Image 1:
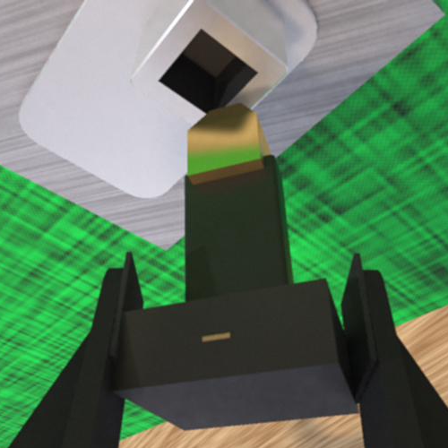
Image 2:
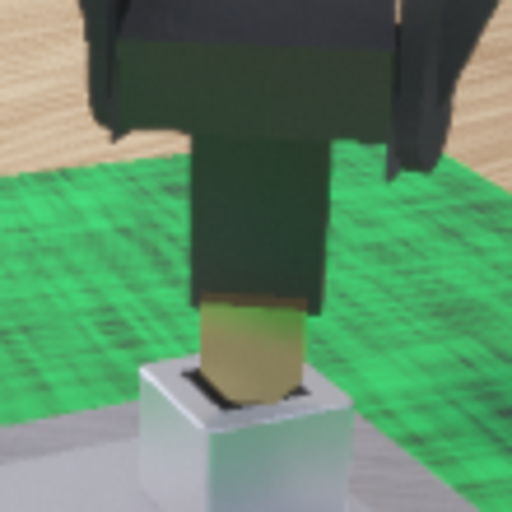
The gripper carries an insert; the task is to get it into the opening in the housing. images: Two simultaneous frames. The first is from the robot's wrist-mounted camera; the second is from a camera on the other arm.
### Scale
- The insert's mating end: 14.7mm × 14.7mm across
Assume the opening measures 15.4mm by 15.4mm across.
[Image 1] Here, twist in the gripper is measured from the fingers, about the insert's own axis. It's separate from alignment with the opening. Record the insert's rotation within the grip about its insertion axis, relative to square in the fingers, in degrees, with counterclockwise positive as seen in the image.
+16°

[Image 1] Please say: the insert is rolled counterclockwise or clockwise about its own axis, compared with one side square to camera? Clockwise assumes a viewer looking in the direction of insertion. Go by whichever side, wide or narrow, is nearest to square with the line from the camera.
counterclockwise

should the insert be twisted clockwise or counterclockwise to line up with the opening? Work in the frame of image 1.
counterclockwise

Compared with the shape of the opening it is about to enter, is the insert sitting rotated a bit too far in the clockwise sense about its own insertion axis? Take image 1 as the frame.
Yes

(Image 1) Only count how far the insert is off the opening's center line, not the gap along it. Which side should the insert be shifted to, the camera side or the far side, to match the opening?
The camera side, 8 mm.

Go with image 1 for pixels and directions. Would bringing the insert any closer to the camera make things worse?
No

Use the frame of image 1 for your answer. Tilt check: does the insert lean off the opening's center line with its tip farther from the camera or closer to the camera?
closer

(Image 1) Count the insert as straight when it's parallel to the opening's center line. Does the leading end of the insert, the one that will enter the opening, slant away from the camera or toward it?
toward

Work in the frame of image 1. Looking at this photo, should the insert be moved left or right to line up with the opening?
It should be moved left.

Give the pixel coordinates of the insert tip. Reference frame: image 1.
(229, 117)

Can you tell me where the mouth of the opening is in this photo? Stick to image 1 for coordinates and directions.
(207, 76)

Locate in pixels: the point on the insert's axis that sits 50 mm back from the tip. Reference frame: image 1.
(242, 327)

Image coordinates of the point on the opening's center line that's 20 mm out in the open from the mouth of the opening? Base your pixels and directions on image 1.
(203, 136)

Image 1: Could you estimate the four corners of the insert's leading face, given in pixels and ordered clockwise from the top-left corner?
(210, 110), (240, 102), (248, 123), (219, 131)

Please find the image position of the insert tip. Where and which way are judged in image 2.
(254, 389)

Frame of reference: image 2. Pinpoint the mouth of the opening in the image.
(244, 382)

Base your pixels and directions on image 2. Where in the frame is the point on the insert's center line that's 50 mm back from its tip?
(262, 87)

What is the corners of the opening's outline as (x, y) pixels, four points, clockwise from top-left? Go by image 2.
(177, 371), (265, 355), (313, 394), (222, 412)

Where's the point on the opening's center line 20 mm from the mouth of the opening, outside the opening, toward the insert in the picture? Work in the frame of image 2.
(247, 262)

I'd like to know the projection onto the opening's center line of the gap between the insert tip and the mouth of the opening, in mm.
3 mm

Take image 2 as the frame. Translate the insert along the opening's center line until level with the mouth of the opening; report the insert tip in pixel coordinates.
(254, 409)

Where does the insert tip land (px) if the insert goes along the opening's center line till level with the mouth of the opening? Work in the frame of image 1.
(230, 108)

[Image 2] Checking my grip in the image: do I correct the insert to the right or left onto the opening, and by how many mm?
Left, 2 mm

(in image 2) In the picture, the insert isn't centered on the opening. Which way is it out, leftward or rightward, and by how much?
Rightward, 2 mm

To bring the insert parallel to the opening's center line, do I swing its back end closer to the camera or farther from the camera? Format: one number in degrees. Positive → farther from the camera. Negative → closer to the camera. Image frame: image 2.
10
